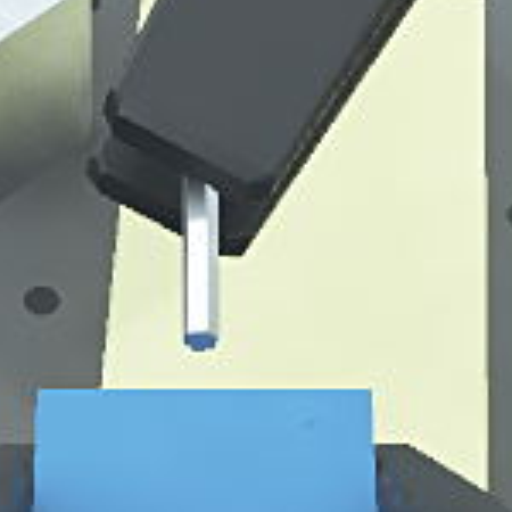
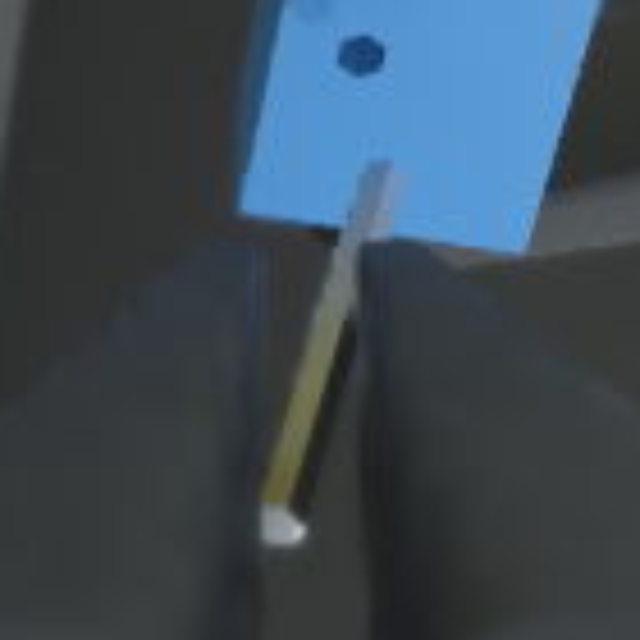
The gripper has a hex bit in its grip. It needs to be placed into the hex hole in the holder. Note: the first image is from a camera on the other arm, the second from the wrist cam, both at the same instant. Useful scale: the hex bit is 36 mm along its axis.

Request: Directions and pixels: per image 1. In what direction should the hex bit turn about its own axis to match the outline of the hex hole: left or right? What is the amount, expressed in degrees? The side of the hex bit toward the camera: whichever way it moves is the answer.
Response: 12° right

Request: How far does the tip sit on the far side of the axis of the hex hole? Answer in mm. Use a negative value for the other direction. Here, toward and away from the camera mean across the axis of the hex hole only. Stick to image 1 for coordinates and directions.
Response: -2
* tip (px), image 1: (200, 342)
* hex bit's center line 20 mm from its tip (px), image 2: (328, 354)
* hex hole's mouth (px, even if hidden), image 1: (228, 468)

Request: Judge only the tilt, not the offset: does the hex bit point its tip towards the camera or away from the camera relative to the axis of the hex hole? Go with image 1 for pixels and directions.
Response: towards

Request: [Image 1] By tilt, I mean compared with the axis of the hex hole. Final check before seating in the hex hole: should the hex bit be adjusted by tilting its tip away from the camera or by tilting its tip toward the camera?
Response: It should be adjusted by tilting its tip 12° away from the camera.
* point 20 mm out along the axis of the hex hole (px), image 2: (370, 227)
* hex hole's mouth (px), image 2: (361, 56)
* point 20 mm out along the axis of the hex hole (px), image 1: (227, 257)
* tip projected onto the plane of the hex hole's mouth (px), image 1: (200, 460)

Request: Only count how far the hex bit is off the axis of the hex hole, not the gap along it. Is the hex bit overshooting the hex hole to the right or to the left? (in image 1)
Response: left

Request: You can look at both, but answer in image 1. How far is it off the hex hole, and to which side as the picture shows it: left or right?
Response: 2 mm to the left

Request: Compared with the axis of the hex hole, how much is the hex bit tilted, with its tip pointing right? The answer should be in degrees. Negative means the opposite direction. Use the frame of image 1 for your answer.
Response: 0
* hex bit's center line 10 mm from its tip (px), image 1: (200, 252)
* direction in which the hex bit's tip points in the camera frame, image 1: [0.00, 0.84, -0.55]
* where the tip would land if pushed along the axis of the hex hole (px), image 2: (377, 86)
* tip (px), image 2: (382, 177)
